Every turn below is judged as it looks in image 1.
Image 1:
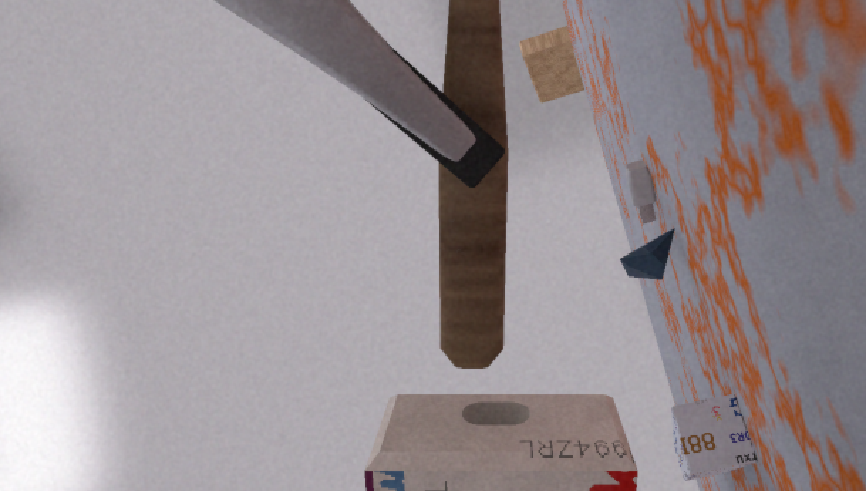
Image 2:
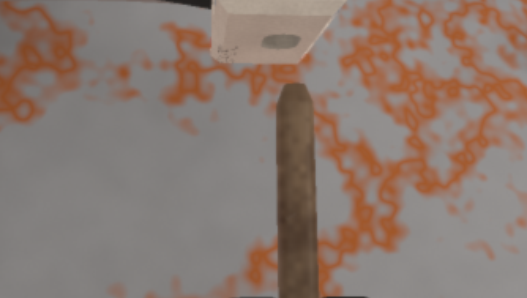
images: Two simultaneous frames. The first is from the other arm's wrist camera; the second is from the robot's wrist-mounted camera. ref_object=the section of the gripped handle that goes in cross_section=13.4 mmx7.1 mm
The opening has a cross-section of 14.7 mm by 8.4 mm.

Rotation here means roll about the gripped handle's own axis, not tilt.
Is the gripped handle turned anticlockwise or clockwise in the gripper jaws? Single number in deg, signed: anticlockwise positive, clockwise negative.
-9

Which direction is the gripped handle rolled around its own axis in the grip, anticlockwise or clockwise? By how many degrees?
9° clockwise

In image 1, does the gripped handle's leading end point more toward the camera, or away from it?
Away
